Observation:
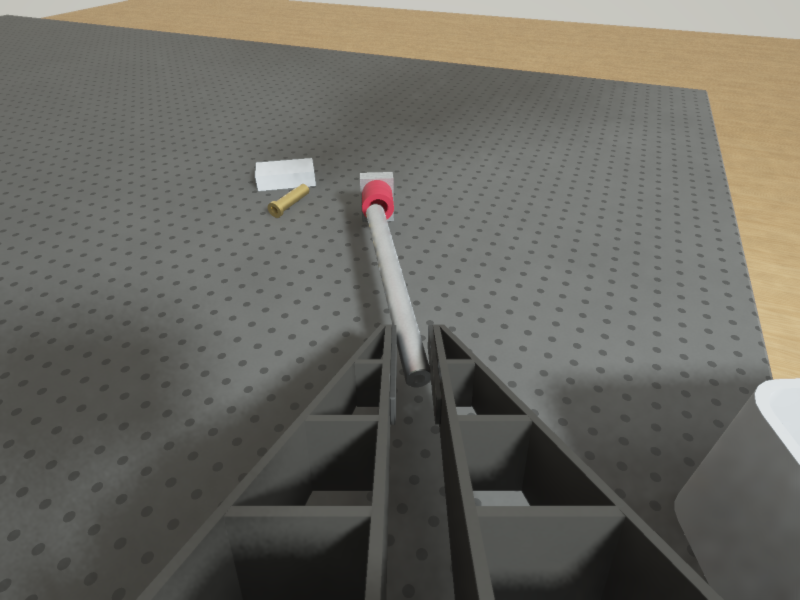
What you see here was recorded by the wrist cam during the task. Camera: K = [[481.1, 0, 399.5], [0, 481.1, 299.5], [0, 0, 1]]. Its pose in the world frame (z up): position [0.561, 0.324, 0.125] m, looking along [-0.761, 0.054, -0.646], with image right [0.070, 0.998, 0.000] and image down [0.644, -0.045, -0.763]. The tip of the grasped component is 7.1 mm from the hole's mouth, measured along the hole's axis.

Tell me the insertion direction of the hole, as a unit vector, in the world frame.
[-1.00, 0.00, 0.00]

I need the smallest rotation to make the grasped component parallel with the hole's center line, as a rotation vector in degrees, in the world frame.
[0, 0, -6]

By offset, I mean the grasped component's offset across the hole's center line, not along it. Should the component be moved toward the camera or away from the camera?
away from the camera

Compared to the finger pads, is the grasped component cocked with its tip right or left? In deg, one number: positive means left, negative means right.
10

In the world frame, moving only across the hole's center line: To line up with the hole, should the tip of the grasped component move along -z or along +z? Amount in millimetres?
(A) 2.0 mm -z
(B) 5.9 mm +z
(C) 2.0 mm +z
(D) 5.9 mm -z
A

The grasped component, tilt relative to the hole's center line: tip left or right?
Left

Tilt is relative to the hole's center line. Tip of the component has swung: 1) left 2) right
1

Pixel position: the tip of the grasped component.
[375, 212]

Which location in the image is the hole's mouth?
[378, 208]

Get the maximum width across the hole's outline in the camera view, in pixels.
19

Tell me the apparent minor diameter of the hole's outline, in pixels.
17

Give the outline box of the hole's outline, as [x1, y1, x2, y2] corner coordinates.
[368, 199, 387, 216]

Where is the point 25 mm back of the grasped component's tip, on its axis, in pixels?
[383, 243]

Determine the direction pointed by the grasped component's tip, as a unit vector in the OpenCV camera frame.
[-0.17, -0.64, 0.75]

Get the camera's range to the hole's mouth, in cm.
22.4 cm

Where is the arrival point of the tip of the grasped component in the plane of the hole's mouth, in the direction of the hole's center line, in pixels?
[374, 204]

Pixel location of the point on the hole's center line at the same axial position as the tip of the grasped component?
[378, 216]
